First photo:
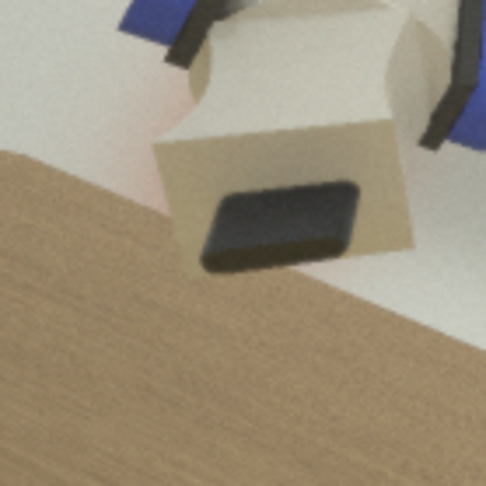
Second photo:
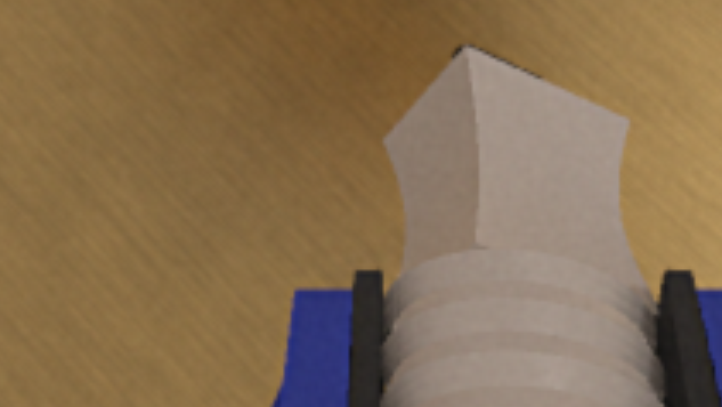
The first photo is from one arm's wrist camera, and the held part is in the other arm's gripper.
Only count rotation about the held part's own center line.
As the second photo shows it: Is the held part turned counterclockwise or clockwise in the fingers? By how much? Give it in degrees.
32° clockwise
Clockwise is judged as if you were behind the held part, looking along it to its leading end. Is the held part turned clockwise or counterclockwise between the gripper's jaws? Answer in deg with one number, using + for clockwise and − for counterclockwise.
32
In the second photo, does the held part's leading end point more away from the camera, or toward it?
away
